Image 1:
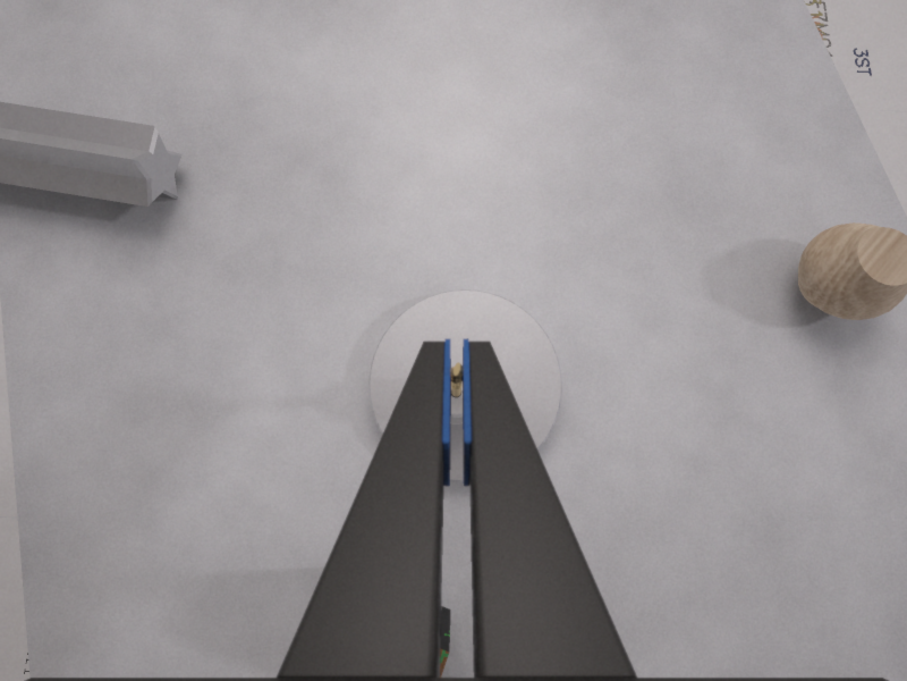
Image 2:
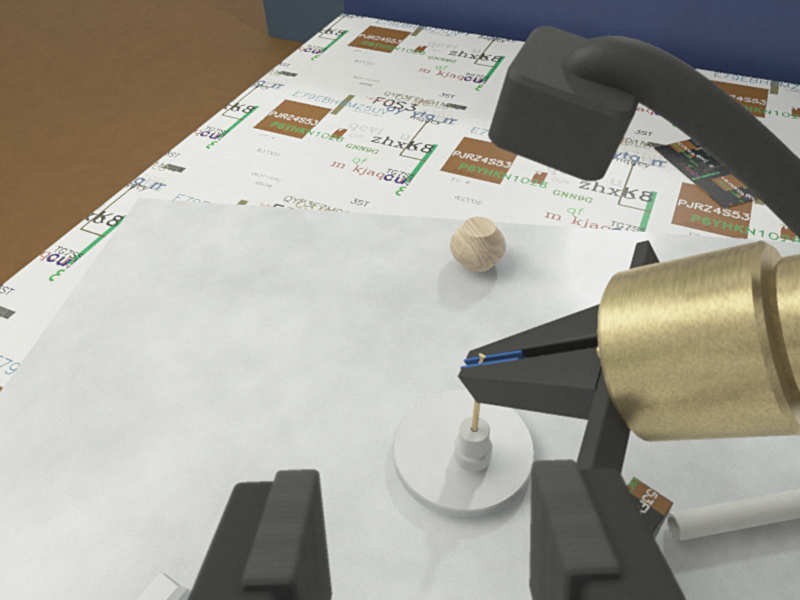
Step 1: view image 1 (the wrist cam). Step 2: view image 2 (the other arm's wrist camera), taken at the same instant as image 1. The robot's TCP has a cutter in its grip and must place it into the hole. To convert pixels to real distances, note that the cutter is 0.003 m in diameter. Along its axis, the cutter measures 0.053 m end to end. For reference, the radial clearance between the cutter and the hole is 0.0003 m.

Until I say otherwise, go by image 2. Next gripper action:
It's lined up and straight, so slide it straight in.
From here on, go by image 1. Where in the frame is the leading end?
(456, 392)
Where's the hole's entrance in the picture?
(456, 392)
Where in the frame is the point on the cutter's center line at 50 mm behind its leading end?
(456, 371)
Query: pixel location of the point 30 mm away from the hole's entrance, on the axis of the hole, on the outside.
(456, 380)
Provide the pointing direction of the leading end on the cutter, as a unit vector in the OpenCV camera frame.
[0.00, 0.19, 0.98]
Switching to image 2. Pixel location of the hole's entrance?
(474, 428)
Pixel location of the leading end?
(474, 428)
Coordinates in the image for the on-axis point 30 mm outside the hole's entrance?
(477, 390)
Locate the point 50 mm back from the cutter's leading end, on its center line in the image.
(481, 360)
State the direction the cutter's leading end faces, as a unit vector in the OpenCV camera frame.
[0.02, 0.71, 0.71]
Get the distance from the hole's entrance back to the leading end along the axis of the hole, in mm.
0.2 mm
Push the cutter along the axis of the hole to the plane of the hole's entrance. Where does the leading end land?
(474, 428)
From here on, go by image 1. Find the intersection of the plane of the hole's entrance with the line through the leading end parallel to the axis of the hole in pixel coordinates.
(456, 392)
